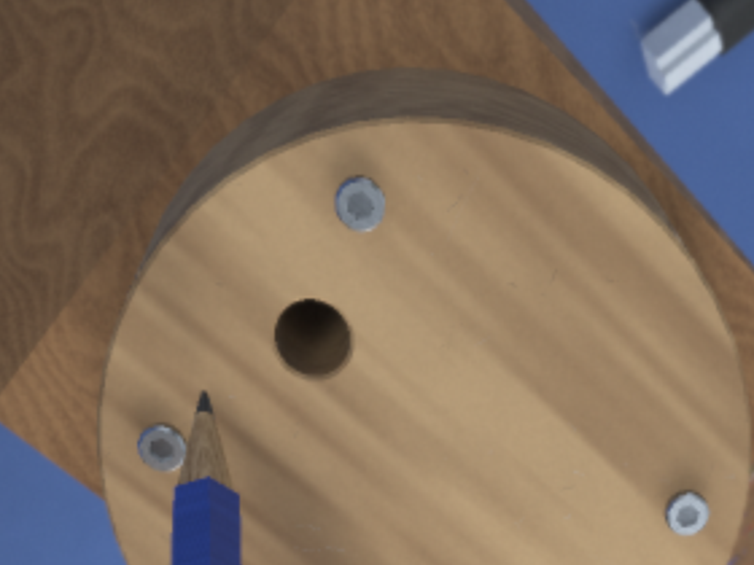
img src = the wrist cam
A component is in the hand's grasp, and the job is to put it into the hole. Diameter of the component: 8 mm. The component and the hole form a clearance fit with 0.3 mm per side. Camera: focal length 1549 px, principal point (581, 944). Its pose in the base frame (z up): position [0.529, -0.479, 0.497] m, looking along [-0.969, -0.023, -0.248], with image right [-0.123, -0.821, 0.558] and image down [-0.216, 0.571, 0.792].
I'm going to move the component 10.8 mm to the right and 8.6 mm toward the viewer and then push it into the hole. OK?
No. Swing the component's back end 7.6° to the left and 19.5° toward the viewer, pivoting on its leading end. Then make that move, and push it straight in.
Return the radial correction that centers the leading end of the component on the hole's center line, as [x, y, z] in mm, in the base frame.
[1.4, -13.2, 3.8]
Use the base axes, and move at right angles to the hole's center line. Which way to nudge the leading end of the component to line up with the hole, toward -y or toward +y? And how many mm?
13.2 mm -y
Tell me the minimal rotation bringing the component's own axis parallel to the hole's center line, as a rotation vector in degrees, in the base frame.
[3, 19, -9]
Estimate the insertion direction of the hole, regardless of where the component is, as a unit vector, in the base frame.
[-0.61, -0.28, -0.74]
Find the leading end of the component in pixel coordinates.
(204, 393)
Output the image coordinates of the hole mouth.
(312, 339)
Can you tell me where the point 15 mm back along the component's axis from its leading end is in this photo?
(205, 484)
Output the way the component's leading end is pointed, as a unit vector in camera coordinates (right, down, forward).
[-0.13, -0.85, 0.51]
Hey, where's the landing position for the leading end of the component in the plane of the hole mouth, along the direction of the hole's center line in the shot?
(205, 387)
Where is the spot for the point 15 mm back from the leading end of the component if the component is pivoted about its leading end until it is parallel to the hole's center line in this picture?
(192, 440)
